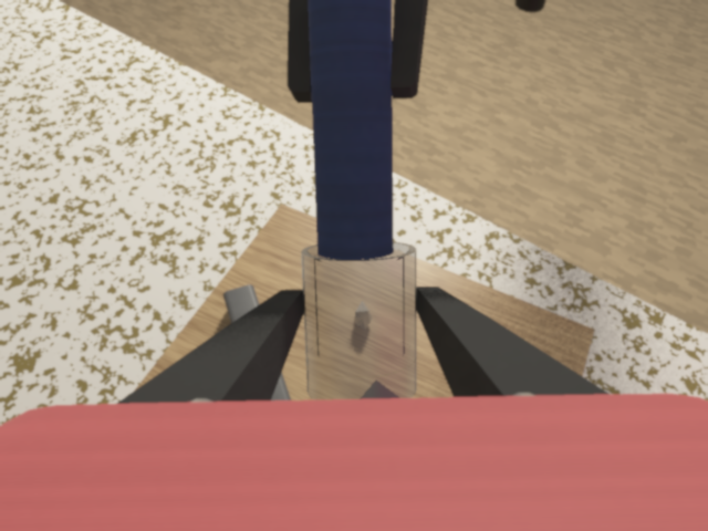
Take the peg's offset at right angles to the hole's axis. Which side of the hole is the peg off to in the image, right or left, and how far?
Left, 1.1 mm
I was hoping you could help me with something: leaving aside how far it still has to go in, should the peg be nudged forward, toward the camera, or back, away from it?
back
